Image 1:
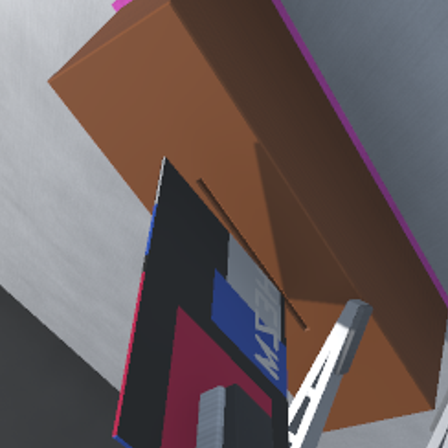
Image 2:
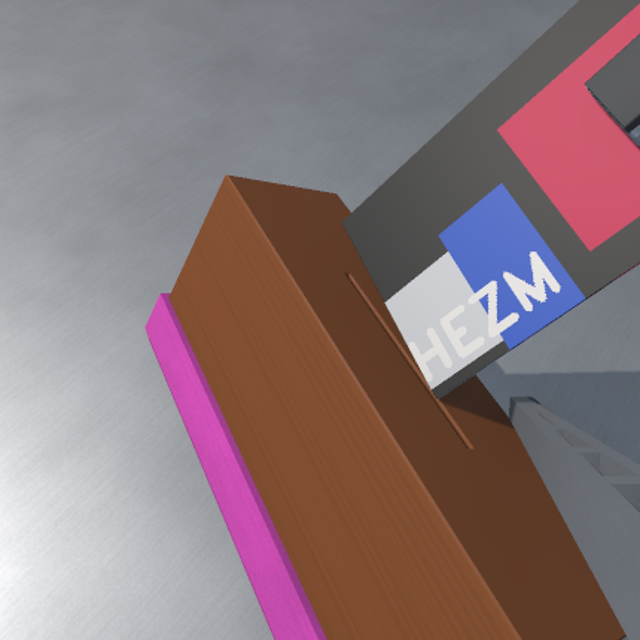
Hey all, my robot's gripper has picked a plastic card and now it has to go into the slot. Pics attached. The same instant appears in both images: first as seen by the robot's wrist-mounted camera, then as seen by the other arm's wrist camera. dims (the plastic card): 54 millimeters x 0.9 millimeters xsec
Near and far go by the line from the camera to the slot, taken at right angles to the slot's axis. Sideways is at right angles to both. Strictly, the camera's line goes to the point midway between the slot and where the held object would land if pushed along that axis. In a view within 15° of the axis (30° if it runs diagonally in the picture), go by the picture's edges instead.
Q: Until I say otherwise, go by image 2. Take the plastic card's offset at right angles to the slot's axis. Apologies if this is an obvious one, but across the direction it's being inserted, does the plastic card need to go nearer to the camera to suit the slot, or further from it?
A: nearer
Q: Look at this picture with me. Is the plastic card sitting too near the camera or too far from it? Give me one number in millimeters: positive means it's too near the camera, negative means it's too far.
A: -7 mm
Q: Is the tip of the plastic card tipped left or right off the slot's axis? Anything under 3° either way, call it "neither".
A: Left
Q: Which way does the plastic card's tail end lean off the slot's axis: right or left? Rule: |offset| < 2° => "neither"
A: Right
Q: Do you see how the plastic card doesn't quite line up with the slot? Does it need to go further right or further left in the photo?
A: It needs to go further right.
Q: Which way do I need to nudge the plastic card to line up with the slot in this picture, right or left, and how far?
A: Right, 10 mm
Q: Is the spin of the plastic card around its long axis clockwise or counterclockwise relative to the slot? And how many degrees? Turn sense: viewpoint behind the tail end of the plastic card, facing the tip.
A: 0°
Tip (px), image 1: (228, 233)
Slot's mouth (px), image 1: (256, 260)
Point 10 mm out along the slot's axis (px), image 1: (246, 283)
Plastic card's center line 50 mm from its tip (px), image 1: (220, 371)
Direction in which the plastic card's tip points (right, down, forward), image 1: [0.00, -0.71, 0.70]
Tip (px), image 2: (385, 303)
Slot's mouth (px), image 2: (402, 352)
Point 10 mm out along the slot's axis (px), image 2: (426, 323)
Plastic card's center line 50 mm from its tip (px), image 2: (561, 162)
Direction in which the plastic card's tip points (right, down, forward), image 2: [-0.68, 0.58, 0.46]
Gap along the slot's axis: 4 mm
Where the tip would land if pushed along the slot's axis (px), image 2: (377, 314)
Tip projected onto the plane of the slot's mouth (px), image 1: (232, 224)
